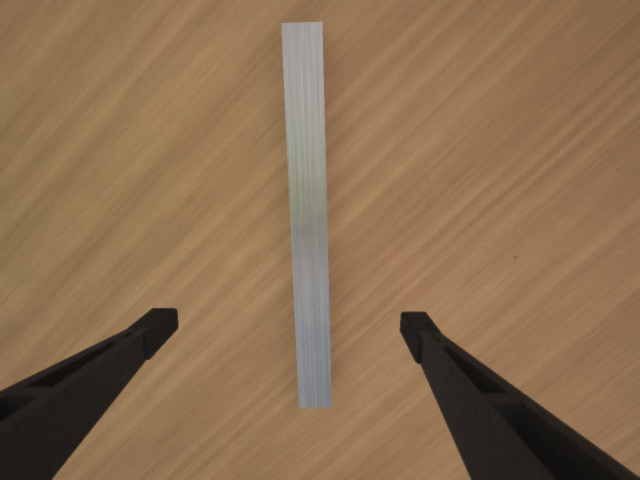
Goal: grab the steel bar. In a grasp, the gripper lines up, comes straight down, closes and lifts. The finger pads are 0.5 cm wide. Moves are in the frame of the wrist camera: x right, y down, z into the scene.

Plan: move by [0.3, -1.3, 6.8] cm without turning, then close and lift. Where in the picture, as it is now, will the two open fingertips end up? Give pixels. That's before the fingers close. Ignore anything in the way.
[237, 265] and [375, 267]

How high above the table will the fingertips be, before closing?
0.9 cm

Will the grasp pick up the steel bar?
Yes

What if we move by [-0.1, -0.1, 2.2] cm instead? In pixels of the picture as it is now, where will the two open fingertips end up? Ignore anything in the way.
[198, 304] and [383, 306]

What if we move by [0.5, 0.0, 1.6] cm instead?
[208, 308] and [401, 311]

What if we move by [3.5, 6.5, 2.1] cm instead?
[287, 467] and [474, 470]

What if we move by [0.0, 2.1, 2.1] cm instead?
[200, 358] and [387, 361]
